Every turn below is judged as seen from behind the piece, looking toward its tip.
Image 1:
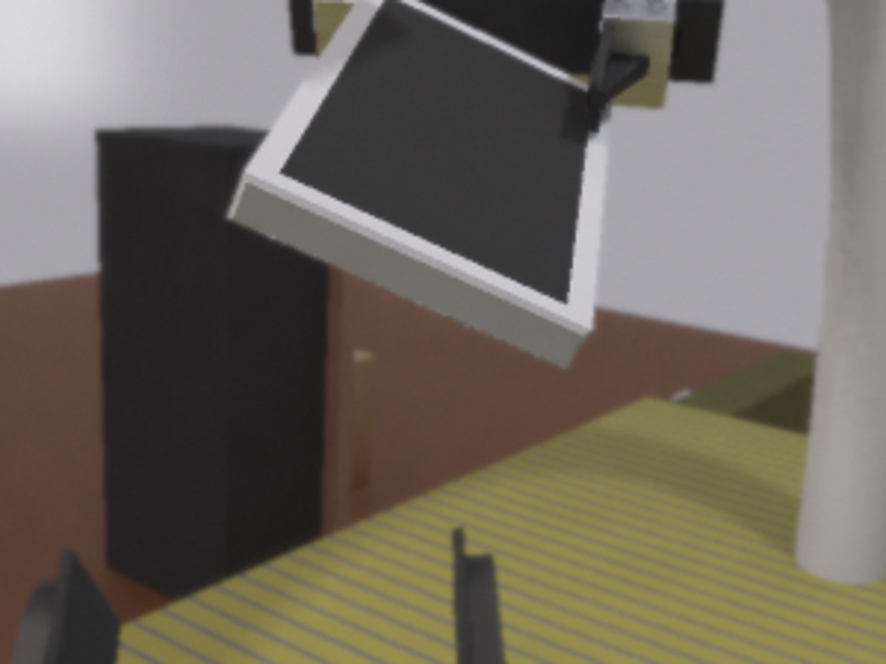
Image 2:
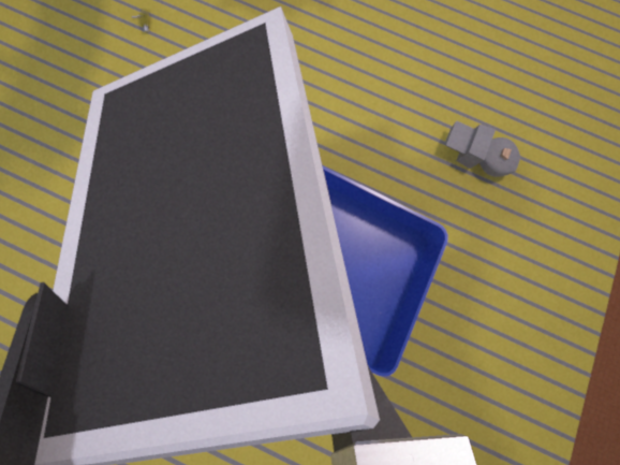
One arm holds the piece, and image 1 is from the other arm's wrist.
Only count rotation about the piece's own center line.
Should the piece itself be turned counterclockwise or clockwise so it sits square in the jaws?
Clockwise
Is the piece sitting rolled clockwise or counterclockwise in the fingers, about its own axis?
Counterclockwise
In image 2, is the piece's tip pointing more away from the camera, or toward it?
Away
